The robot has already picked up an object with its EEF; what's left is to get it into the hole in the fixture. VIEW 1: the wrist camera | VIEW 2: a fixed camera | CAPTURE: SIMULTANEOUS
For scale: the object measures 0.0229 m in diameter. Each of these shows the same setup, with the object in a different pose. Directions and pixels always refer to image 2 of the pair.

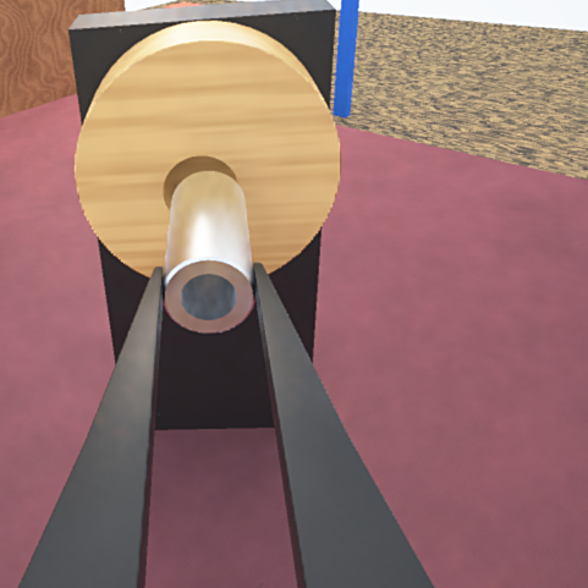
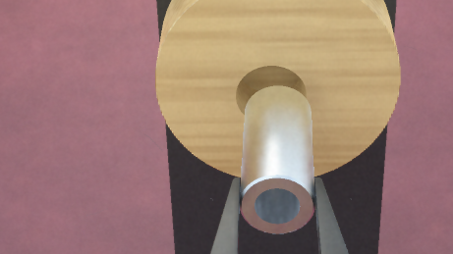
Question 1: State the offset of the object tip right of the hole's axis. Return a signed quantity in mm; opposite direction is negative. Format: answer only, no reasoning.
2

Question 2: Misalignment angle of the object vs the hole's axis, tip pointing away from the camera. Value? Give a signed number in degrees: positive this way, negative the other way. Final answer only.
0

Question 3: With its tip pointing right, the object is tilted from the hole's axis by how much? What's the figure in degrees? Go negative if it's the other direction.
1

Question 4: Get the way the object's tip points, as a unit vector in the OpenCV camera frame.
[0.10, -0.57, 0.82]

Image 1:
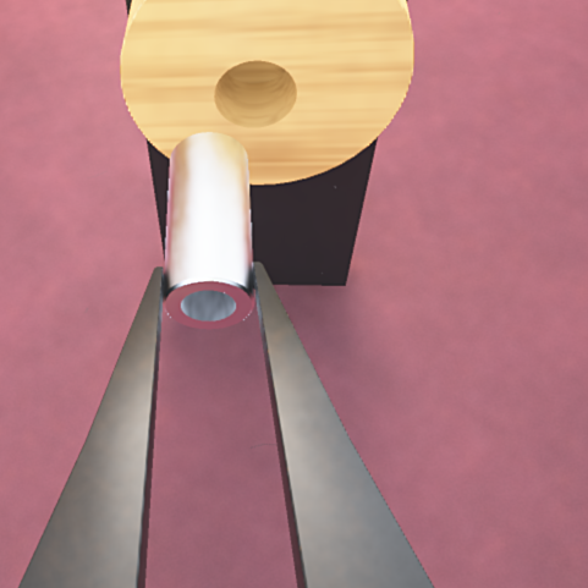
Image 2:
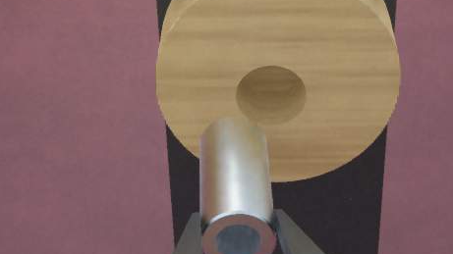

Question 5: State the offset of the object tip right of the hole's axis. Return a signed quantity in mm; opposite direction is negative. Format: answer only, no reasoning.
-13

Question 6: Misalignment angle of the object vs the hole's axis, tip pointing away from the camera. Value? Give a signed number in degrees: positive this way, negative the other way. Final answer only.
0

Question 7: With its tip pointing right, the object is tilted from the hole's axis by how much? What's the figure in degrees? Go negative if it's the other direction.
-3

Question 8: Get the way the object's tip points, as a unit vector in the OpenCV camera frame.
[0.03, -0.56, 0.82]

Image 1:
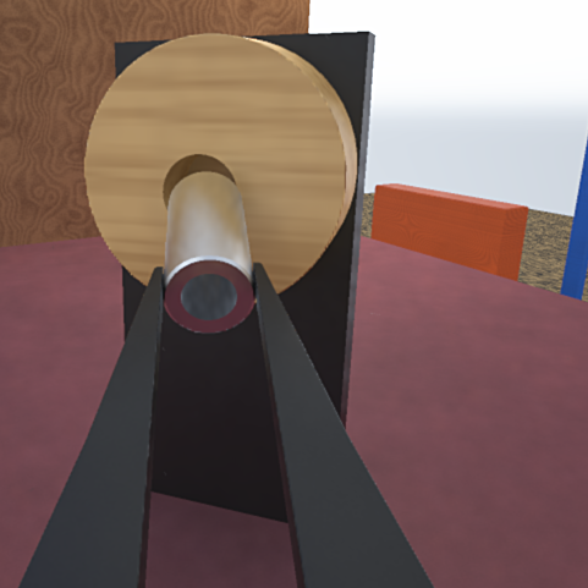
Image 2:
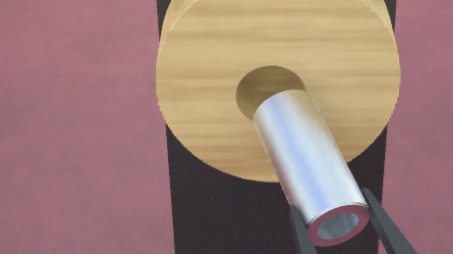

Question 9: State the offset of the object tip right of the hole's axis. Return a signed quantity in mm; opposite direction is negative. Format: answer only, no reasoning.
4

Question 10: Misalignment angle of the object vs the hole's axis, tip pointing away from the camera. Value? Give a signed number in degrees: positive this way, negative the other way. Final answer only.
-17

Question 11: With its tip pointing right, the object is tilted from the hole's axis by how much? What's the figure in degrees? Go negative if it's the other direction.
-18

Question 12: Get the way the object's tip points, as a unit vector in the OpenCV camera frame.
[-0.26, -0.73, 0.63]

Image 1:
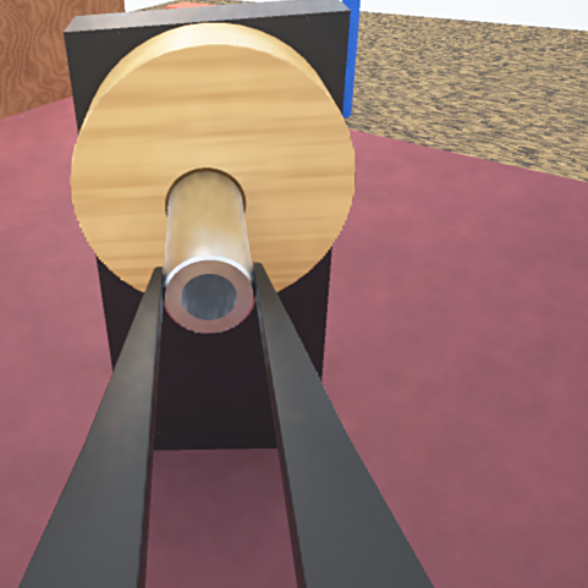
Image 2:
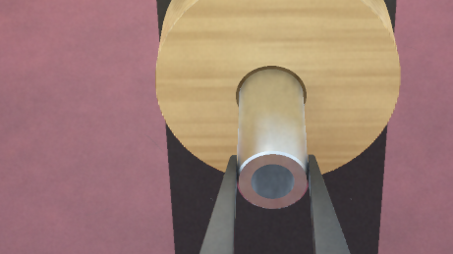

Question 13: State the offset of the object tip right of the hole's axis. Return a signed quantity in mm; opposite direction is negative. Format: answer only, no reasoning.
0

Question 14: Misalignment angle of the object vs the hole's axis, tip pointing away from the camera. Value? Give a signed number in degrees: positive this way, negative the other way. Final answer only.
0

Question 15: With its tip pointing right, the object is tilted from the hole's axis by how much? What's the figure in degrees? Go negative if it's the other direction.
0

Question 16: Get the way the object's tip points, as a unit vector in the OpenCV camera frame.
[0.08, -0.56, 0.82]

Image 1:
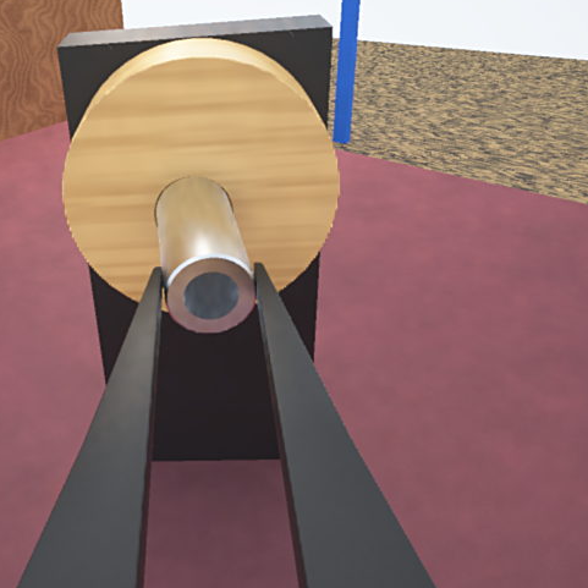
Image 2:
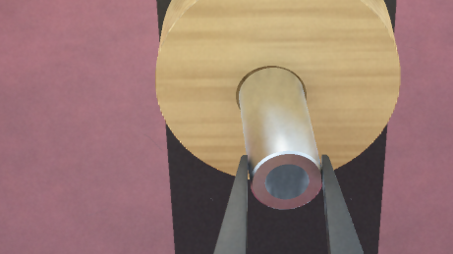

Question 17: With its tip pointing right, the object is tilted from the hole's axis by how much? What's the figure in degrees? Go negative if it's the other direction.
-5

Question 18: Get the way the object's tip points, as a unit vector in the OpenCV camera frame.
[-0.01, -0.56, 0.83]

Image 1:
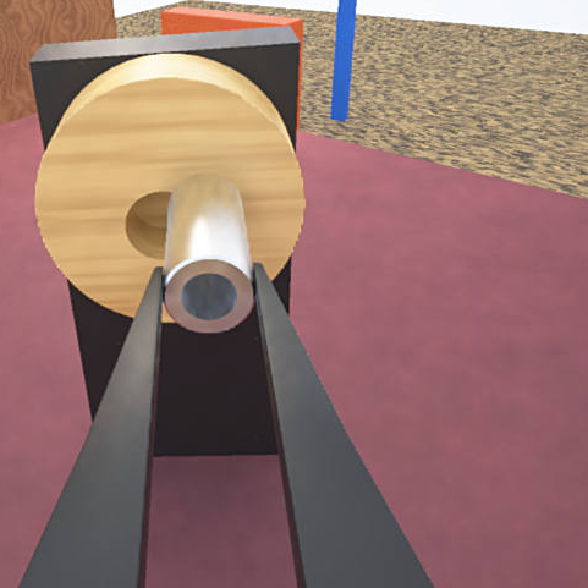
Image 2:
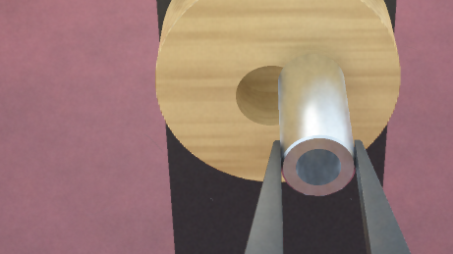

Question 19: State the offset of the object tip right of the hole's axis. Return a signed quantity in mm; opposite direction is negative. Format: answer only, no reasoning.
14

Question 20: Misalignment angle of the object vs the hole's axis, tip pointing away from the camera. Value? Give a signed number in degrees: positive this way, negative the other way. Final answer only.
1

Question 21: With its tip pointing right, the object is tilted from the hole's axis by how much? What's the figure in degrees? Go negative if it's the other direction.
0

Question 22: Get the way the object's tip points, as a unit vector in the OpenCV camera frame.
[0.08, -0.55, 0.83]
